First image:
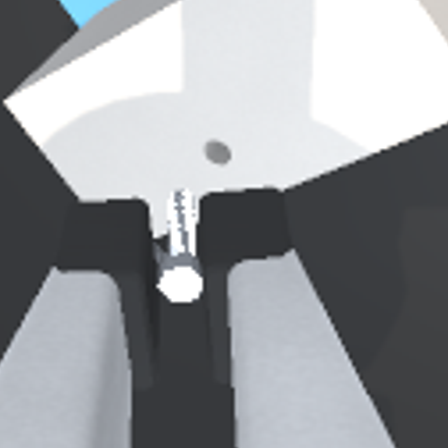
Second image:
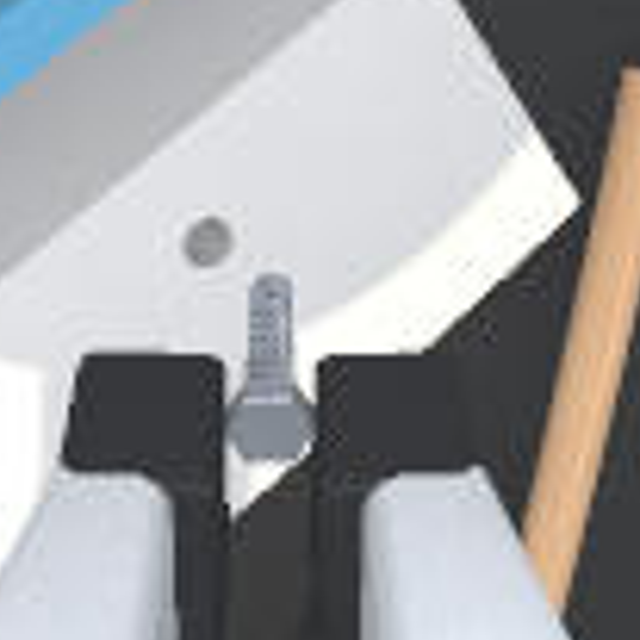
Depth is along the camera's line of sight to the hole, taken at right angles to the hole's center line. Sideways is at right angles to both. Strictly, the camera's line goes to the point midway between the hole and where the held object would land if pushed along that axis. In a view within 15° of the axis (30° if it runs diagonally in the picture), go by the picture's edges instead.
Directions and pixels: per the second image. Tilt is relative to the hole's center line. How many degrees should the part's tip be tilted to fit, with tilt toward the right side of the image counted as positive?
-25.2°

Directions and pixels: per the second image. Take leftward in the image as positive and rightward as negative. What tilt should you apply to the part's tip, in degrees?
25.2°

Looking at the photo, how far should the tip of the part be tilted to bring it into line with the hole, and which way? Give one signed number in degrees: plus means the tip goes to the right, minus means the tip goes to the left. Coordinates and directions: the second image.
-25.2°

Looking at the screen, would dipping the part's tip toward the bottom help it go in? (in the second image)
Yes

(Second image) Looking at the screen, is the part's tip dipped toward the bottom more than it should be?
No
